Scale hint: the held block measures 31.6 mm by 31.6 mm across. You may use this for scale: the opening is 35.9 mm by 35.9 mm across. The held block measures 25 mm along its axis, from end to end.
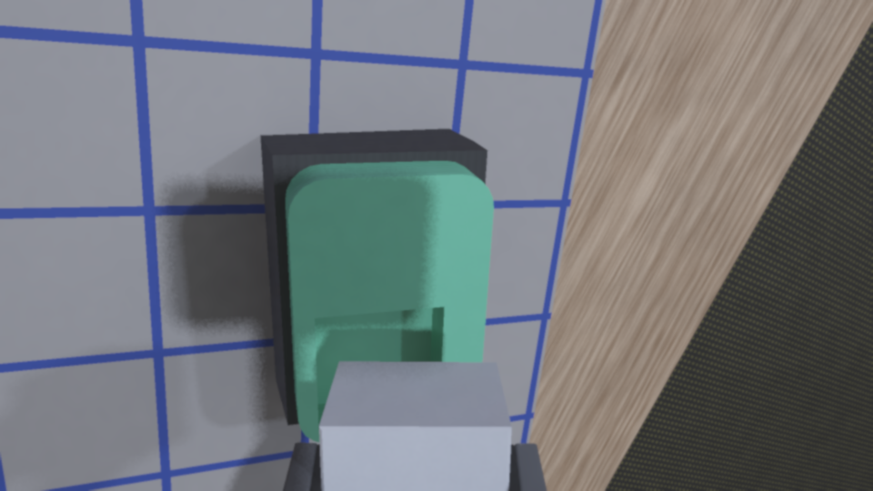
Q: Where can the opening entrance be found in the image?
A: (380, 368)

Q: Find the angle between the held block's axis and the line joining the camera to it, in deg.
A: 31.5°

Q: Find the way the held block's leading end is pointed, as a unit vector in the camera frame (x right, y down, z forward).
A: [-0.01, -0.26, 0.96]

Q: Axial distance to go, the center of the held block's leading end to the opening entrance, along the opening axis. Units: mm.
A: 47.2 mm

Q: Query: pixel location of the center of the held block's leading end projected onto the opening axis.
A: (420, 484)

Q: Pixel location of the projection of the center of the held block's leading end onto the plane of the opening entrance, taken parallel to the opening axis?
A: (377, 323)

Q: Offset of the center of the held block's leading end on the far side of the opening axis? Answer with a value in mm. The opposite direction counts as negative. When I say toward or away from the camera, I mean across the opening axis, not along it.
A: -14.2

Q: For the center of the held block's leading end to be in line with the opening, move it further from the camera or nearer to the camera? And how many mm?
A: further, 14.2 mm

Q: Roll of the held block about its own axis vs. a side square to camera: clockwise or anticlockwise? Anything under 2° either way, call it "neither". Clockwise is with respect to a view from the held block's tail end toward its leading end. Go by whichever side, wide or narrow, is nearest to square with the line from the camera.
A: neither

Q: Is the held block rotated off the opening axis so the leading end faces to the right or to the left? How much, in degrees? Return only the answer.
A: right, 12.2°

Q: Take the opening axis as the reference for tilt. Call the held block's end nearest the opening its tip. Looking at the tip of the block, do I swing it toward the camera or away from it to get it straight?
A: Toward

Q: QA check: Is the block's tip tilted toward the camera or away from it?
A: The tip is tilted 10.3° away from the camera.

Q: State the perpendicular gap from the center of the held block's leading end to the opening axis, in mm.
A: 14.5 mm
